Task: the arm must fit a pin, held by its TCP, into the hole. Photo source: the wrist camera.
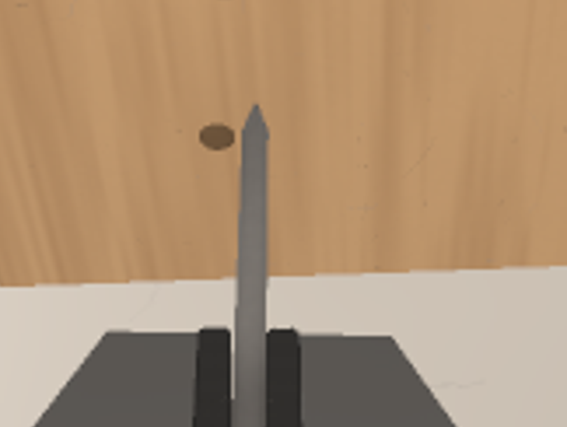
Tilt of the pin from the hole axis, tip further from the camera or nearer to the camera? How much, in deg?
0°
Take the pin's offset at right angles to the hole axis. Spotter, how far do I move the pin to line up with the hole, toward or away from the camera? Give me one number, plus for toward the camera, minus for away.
-3.5 mm
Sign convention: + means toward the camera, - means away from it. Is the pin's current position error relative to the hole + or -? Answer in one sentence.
The error is +.
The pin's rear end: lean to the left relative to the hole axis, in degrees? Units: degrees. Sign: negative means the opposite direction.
0
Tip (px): (255, 104)
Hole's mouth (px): (217, 137)
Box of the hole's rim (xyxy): [199, 123, 235, 150]
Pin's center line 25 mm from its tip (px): (248, 396)
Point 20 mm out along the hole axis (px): (205, 357)
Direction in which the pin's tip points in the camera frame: [0.01, -0.64, 0.77]
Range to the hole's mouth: 8.9 cm
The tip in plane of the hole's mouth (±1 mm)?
Yes
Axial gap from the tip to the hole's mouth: 0.2 mm
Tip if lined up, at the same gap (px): (217, 138)
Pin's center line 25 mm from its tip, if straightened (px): (251, 396)
